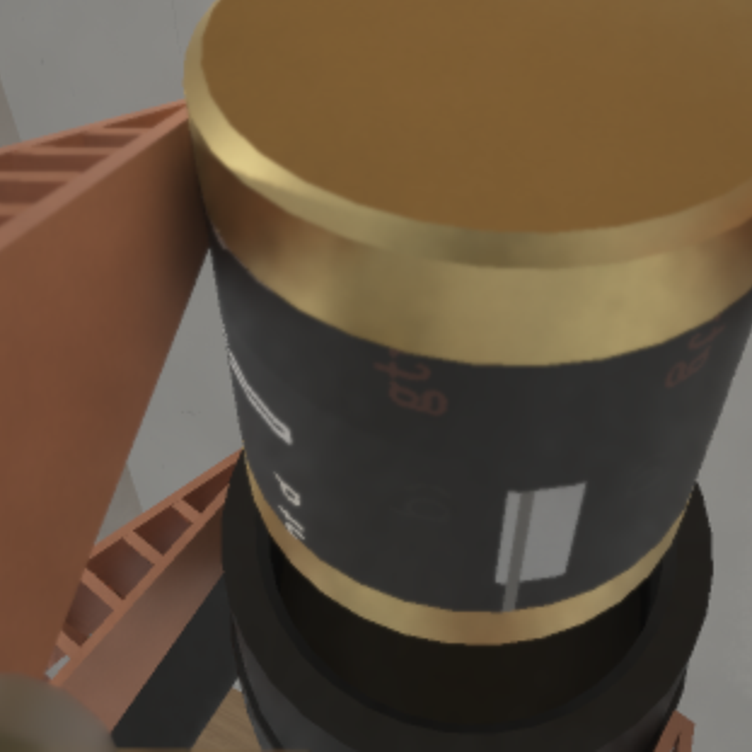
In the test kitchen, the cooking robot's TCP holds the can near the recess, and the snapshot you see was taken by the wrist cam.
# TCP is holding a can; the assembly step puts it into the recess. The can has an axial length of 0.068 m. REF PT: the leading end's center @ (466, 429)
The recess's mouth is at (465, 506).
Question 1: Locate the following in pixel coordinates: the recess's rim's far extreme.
(477, 353)
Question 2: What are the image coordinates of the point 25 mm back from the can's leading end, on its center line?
(476, 315)
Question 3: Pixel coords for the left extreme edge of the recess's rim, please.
(272, 487)
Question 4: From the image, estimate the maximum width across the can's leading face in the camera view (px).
414
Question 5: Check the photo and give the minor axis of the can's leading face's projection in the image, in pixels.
349
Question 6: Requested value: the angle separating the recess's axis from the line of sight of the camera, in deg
31
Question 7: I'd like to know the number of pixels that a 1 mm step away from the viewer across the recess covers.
5.3
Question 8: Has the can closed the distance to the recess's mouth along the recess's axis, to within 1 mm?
no
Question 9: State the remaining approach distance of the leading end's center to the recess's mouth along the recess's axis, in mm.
28 mm
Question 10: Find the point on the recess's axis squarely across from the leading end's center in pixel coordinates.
(473, 406)
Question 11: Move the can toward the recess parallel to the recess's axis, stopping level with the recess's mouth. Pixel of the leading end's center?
(459, 529)
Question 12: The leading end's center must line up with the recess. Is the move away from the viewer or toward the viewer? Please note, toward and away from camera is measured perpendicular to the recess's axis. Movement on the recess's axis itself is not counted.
away
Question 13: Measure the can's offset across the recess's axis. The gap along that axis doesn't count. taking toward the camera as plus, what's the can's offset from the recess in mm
+4 mm
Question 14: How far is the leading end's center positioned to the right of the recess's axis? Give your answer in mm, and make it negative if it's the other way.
-1
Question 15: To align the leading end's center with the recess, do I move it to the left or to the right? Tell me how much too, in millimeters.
1 mm right
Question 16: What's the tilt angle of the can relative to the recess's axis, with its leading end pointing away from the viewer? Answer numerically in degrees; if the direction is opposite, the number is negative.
0
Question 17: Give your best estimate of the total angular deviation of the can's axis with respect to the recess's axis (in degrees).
1
